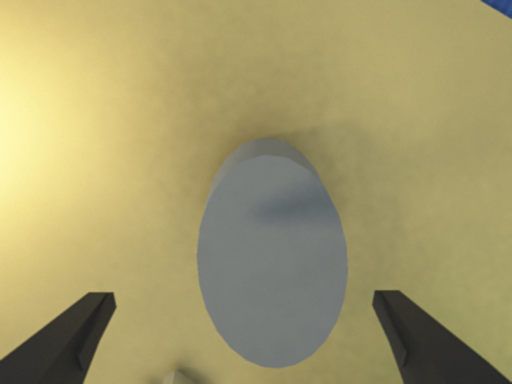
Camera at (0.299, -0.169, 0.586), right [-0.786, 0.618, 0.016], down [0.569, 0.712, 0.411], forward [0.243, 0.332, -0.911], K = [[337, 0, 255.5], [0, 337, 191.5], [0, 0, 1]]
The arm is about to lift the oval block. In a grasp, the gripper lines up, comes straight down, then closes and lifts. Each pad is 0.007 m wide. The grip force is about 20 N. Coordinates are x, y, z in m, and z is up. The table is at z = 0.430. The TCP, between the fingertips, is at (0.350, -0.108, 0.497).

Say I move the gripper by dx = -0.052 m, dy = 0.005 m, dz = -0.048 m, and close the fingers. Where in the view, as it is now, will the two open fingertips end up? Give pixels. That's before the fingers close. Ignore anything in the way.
(246, 170) and (445, 169)

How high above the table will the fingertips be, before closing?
0.019 m

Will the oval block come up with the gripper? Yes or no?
No

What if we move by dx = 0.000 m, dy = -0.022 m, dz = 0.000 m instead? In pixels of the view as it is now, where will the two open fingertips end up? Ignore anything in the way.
(62, 256) and (337, 254)

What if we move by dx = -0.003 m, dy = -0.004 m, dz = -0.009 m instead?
(120, 270) and (364, 268)

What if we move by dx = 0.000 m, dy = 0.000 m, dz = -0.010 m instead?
(124, 278) and (363, 277)

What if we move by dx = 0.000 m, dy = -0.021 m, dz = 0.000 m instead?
(65, 258) and (339, 256)

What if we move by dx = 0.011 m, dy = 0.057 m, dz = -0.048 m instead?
(215, 311) and (378, 310)

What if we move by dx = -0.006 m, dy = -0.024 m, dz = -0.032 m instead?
(109, 198) and (328, 198)
